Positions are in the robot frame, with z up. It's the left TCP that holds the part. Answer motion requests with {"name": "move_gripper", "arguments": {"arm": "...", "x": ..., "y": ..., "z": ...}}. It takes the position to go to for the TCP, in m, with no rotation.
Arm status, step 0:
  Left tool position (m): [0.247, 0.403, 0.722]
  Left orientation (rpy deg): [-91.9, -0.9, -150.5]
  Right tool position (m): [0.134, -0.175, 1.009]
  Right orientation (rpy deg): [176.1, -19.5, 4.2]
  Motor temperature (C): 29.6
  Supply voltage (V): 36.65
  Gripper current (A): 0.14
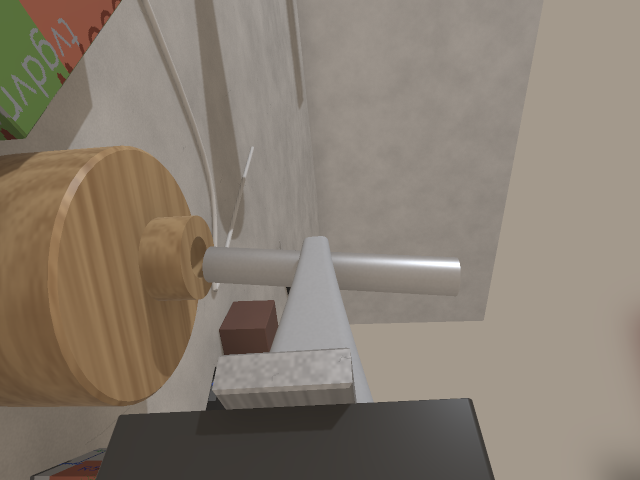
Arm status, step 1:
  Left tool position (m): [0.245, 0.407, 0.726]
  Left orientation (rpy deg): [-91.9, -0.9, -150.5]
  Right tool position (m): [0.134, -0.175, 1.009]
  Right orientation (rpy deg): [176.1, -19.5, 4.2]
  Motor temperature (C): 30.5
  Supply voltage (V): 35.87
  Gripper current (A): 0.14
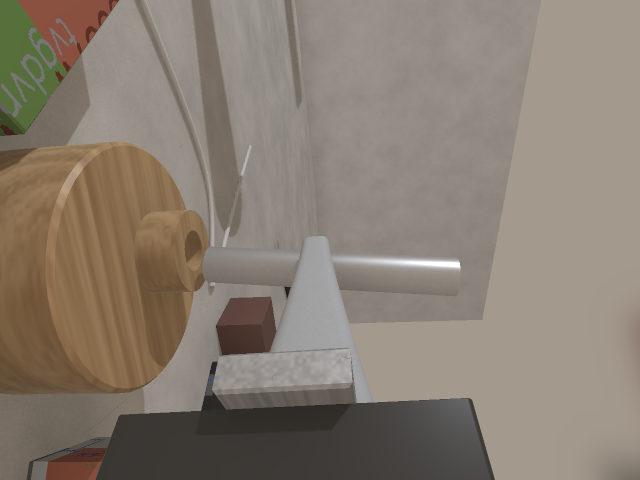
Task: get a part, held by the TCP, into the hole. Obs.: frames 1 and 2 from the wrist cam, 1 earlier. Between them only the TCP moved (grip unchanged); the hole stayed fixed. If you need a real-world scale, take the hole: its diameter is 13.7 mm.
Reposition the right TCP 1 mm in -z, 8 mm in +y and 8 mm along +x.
{"name": "move_gripper", "arguments": {"arm": "right", "x": 0.142, "y": -0.167, "z": 1.008}}

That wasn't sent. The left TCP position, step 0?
[0.247, 0.403, 0.722]
